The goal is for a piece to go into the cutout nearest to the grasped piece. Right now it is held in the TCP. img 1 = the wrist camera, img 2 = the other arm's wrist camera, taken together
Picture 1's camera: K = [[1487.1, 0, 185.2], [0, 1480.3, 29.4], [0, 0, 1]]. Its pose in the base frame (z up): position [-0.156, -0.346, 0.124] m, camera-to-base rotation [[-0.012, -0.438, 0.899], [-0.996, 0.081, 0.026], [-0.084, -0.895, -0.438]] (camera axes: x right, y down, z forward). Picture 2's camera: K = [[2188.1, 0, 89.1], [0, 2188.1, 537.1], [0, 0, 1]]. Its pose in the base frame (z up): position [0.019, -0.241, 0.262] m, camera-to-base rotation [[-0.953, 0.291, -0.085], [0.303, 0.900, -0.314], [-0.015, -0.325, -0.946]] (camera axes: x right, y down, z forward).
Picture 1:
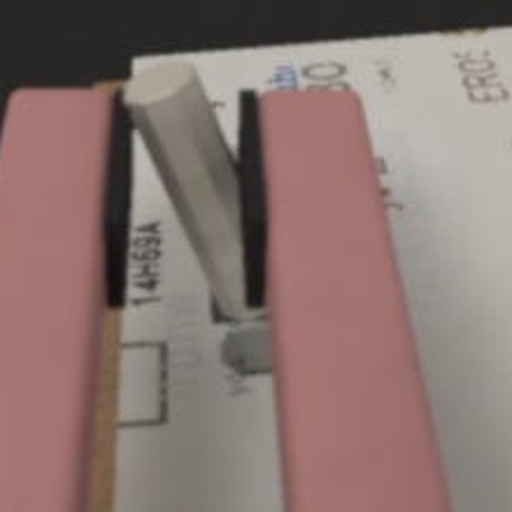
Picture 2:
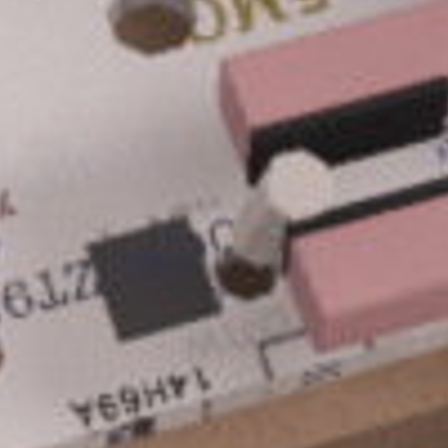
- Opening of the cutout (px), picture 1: (257, 348)
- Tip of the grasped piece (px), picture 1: (255, 298)
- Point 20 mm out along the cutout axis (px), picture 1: (244, 186)
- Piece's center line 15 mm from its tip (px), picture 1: (203, 181)
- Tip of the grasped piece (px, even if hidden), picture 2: (260, 235)
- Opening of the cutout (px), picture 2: (247, 268)
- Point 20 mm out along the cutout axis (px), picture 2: (257, 188)
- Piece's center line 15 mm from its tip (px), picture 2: (280, 209)
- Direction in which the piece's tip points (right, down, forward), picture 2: [-0.06, 0.06, 1.00]
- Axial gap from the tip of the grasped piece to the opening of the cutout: 7 mm
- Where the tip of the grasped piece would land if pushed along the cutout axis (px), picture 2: (257, 263)
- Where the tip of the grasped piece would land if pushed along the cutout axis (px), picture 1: (260, 355)
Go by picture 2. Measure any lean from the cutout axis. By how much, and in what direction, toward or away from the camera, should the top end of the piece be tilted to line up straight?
15° away from the camera
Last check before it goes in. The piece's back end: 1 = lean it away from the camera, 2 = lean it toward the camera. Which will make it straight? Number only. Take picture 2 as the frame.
1
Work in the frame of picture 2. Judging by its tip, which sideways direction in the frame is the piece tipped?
Left
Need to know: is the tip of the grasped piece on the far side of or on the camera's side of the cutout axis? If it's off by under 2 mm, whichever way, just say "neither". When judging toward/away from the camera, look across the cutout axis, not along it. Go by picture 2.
neither
